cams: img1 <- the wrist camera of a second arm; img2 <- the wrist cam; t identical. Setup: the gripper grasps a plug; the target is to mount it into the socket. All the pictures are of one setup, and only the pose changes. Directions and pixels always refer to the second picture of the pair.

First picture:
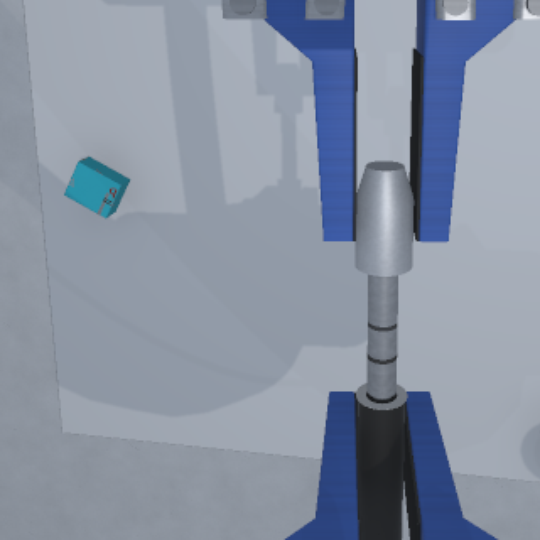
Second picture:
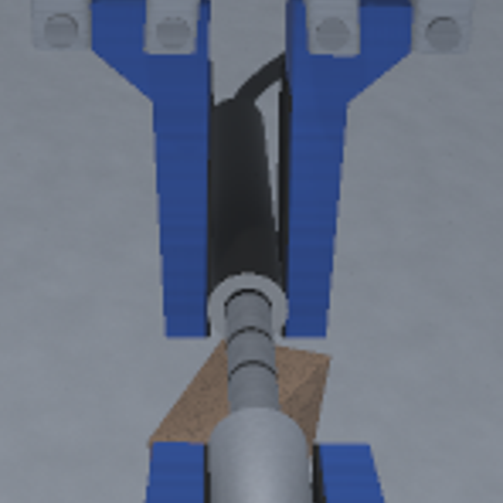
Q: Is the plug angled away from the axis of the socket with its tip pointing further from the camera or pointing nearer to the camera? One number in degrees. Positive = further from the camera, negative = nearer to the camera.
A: 0
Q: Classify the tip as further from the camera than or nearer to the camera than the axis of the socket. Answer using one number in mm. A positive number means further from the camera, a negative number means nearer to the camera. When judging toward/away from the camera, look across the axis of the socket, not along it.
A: 0.0
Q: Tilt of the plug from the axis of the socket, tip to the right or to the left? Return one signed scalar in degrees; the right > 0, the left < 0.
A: 0

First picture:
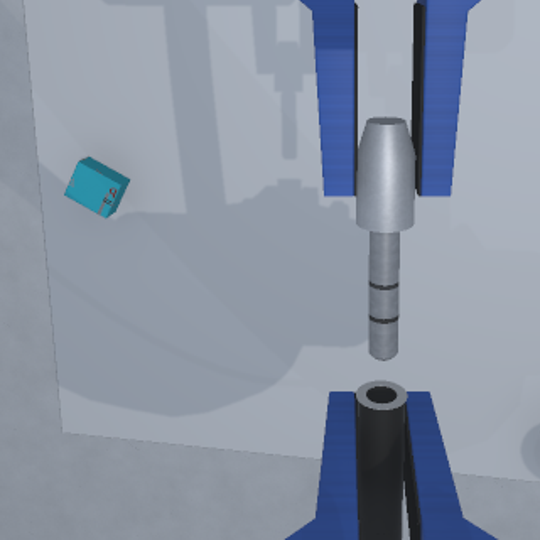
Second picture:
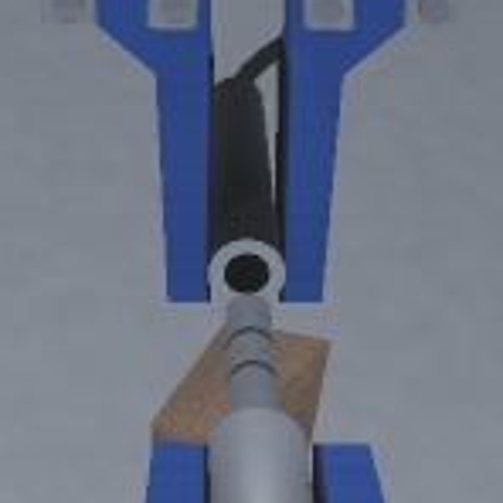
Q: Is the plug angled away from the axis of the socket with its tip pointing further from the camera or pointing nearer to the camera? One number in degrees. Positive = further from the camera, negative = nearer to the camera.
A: 0
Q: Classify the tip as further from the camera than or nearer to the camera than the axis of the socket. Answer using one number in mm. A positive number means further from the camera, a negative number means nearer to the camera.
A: -0.1
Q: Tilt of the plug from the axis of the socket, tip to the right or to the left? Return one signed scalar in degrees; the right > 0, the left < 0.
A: 0

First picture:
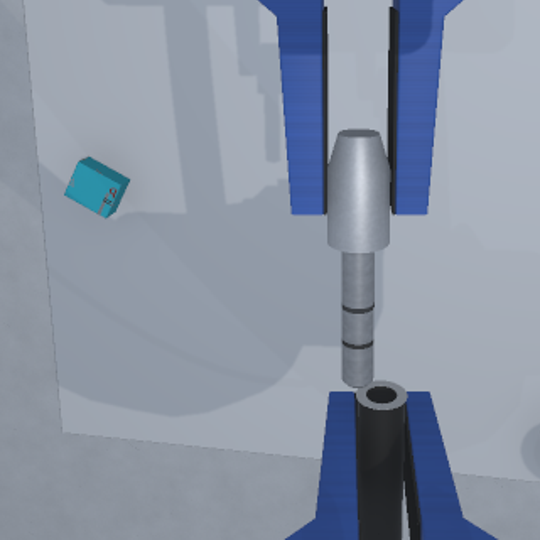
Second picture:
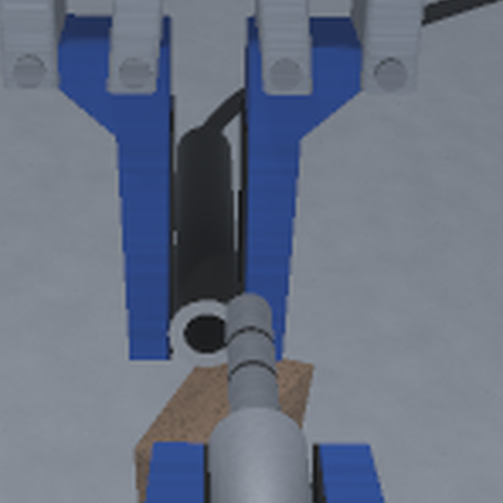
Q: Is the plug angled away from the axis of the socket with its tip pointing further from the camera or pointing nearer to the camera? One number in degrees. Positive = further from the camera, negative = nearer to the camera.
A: 0
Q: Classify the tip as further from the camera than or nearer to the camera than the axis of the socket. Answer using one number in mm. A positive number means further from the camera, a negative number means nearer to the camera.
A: -9.6
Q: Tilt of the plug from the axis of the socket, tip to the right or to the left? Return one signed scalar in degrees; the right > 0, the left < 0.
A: 0

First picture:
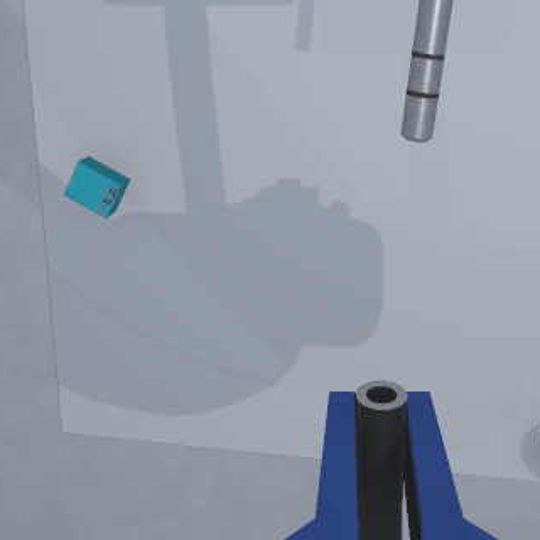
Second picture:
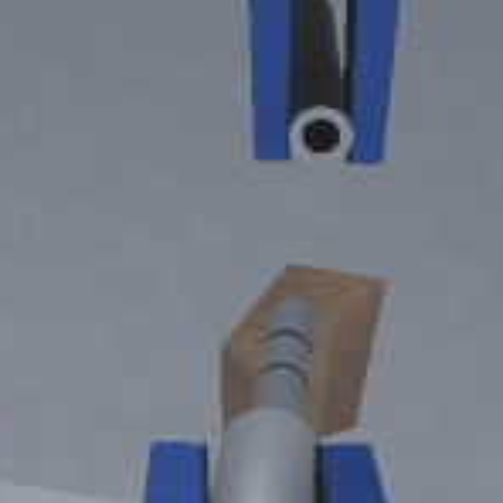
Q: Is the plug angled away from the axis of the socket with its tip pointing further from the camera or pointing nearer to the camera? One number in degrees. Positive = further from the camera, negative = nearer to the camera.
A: 1
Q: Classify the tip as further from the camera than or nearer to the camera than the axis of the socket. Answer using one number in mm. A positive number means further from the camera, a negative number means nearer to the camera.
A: -1.0
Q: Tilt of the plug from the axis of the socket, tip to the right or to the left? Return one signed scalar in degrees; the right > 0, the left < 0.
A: 7

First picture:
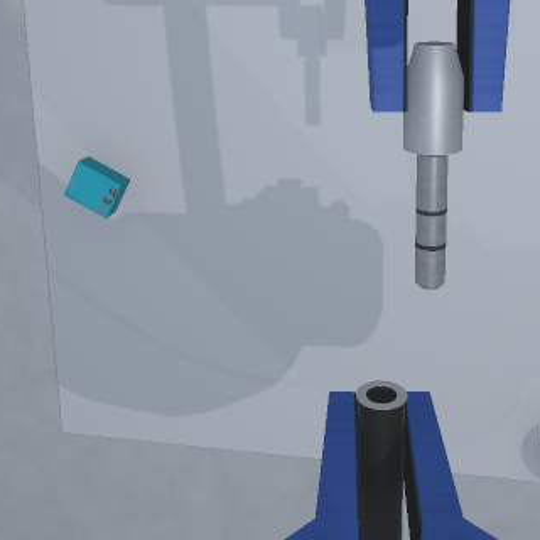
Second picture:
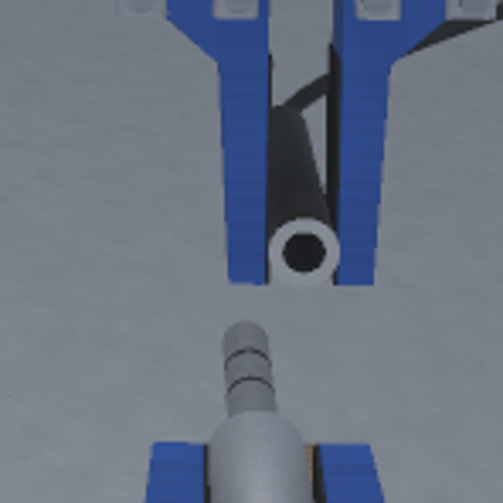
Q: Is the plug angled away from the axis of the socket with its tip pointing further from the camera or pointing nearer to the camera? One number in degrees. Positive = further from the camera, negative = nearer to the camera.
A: 0
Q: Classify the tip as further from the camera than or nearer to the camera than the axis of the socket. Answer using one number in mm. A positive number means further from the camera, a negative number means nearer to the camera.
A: 0.9
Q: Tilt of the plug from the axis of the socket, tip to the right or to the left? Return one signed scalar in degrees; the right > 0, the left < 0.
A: 0

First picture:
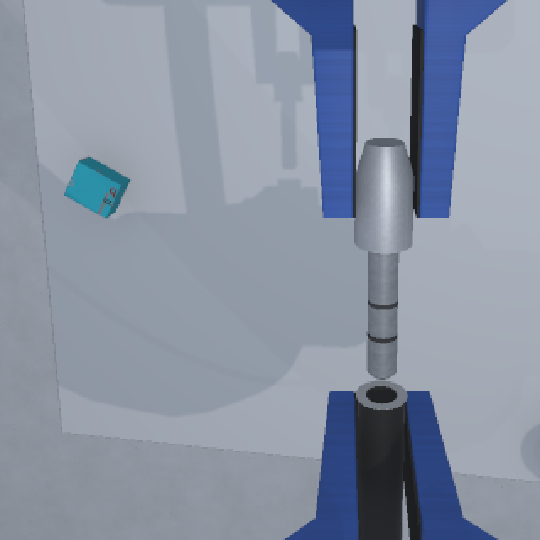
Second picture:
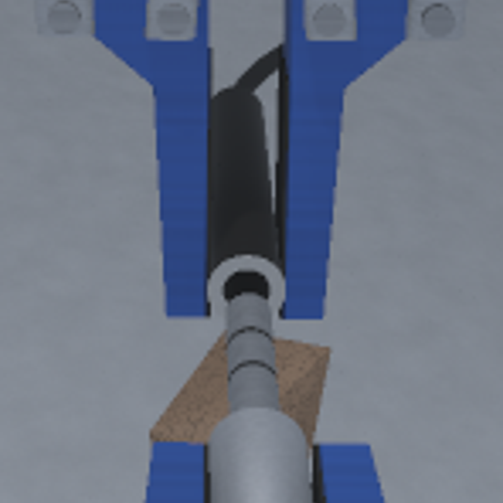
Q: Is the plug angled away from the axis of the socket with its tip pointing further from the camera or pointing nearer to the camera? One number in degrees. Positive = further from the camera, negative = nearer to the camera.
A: 0
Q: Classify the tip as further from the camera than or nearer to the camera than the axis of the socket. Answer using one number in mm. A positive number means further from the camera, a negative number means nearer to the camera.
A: 0.0
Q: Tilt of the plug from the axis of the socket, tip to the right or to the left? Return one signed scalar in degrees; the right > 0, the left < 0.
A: 0
